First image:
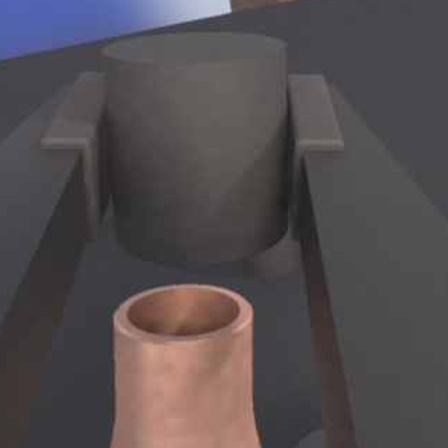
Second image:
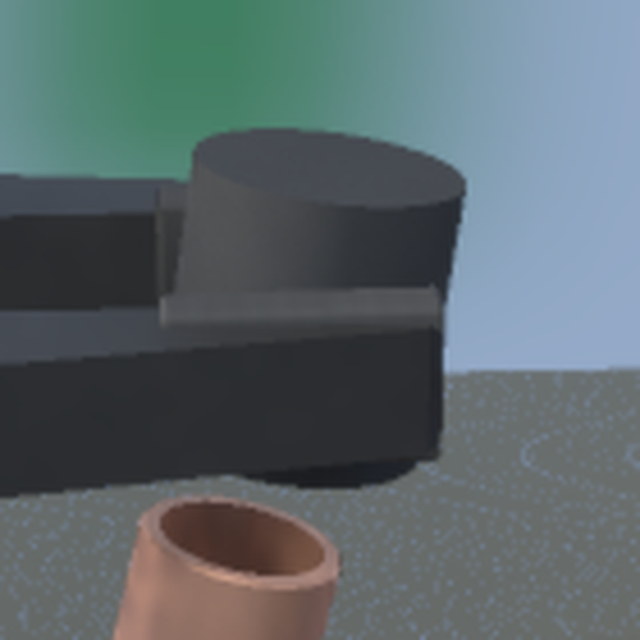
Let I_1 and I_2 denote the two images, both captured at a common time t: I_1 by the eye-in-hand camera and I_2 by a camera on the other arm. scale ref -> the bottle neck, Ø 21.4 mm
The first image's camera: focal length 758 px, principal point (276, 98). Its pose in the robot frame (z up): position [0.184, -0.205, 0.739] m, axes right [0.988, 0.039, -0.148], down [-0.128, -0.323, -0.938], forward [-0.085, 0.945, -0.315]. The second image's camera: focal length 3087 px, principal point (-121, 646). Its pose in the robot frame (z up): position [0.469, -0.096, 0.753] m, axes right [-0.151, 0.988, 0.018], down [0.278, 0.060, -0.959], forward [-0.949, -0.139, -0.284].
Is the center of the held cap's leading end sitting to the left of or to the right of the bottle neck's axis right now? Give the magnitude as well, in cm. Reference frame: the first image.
Right, 0.30 cm

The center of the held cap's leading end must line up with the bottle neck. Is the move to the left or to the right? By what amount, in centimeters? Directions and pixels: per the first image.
Left, 0.30 cm

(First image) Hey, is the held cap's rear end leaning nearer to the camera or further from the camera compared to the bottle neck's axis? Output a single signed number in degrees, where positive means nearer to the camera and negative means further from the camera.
5

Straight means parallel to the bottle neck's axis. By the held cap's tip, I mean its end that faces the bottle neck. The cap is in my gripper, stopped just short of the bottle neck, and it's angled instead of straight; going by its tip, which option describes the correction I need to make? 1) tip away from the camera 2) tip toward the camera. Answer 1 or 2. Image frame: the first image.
2

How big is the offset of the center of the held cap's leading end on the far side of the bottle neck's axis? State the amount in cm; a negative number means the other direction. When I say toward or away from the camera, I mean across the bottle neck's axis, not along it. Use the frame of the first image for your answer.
0.16

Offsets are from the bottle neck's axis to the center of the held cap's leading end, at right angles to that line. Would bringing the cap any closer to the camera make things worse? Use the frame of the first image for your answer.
No

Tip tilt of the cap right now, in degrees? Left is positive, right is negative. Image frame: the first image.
-2°

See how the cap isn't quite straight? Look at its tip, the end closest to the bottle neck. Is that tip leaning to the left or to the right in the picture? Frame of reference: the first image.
Right
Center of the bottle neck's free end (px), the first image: (183, 310)
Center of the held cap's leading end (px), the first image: (202, 228)
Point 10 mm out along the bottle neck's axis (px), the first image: (183, 249)
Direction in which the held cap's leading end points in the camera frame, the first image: [0.01, 0.97, 0.24]
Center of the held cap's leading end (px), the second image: (287, 440)
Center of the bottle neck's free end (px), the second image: (242, 538)
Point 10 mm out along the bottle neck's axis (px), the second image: (263, 451)
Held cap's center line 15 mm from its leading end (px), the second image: (309, 300)
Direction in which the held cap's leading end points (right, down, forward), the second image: [-0.09, 0.91, 0.42]
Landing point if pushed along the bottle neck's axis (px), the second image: (260, 552)
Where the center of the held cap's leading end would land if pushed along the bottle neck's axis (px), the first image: (203, 305)

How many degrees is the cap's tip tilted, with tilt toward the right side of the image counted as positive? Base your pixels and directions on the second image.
5°

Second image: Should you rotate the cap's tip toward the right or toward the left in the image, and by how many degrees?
Toward the left, 5°
